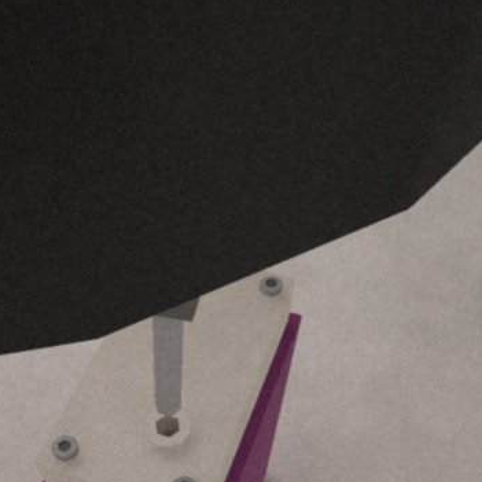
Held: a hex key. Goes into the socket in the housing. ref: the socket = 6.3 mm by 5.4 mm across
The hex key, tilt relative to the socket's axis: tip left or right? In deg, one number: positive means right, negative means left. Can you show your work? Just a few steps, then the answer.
Tip at (167, 407)
20 mm back along its center line: (167, 341)
If it were straight, that would be at (163, 350)
The difference has a component of 5.7 px right
At about 5.34 px/mm, that's 5.7 / 5.34 = 1.1 mm
Its tail end leans asin(1.1 / 20) = 3° that way, so its tip points left
So: -3

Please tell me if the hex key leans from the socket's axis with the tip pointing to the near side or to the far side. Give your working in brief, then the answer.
If it were straight, the hex key would be seen about 32° from end-on
It's seen about 38° from end-on
Its tail end leans 38 - 32 = 6° to the far side, so its tip points to the near side
So: near side

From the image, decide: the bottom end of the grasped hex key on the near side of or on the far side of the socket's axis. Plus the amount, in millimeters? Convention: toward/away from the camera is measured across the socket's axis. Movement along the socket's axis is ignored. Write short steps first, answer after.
Tip at (167, 407), socket at (167, 426)
Gap along the axis ≈ 11.1 mm
Pushed straight in, it lands at (170, 432)
Its miss has a component of 6.7 px to the near side
Scale that way ≈ 3.73 px/mm
Offset = 6.7 / 3.73 = 1.8 mm
So: 1.8 mm to the near side

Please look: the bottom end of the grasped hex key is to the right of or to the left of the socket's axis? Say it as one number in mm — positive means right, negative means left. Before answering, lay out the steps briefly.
Tip at (167, 407), socket at (167, 426)
Gap along the axis ≈ 11.1 mm
Pushed straight in, it lands at (170, 432)
Its miss has a component of 1.9 px right
Scale that way ≈ 4.29 px/mm
Offset = 1.9 / 4.29 = 0.4 mm
So: +0.4

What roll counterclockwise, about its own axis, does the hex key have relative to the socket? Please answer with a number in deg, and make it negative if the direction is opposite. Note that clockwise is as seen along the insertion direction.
+8

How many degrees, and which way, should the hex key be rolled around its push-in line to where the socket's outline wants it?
8° clockwise.

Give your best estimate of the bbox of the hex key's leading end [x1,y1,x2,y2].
[155, 397, 180, 417]

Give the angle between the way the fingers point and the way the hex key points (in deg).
0

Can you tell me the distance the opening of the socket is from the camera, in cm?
14.0 cm

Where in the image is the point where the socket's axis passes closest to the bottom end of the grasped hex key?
(165, 400)
